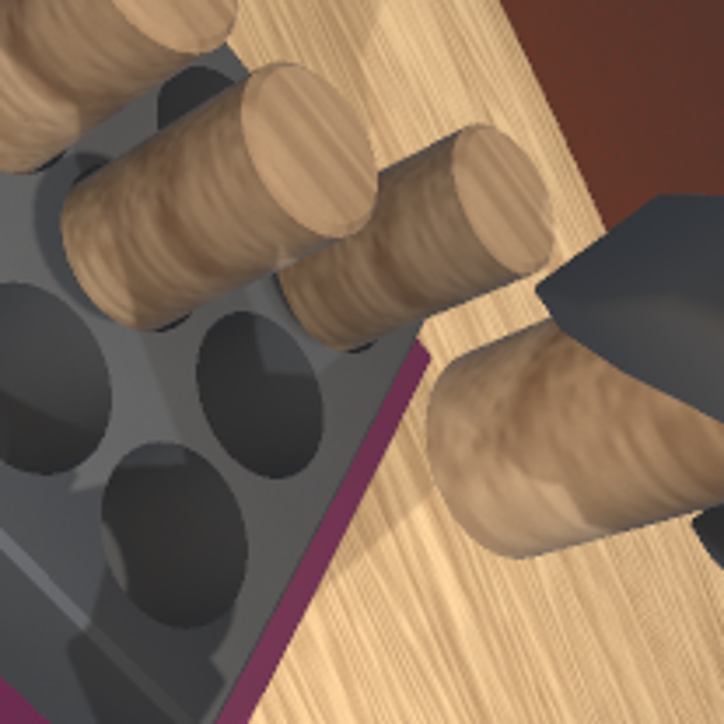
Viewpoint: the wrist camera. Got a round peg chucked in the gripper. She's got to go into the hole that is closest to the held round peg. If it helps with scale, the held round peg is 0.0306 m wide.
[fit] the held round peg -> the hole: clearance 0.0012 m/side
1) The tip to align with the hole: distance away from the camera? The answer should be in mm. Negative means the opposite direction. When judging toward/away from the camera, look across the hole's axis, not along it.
-4
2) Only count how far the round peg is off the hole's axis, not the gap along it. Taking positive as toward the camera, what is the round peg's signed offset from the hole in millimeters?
-4 mm
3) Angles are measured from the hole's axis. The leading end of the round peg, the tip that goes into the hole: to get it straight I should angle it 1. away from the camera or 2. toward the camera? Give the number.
2
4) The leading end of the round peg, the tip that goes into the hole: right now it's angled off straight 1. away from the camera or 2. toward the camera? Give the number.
1
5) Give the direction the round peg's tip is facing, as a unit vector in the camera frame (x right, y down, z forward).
[-0.58, 0.31, 0.75]
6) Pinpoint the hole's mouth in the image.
(177, 534)
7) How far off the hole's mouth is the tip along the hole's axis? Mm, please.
64 mm
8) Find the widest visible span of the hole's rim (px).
191 px
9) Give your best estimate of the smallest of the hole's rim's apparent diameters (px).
141 px
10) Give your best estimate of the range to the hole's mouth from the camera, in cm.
24.0 cm
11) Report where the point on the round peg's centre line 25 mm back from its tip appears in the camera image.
(630, 409)
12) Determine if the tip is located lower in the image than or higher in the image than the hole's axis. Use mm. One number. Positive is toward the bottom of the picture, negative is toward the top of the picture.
4
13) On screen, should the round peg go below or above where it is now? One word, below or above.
above
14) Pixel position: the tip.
(495, 456)
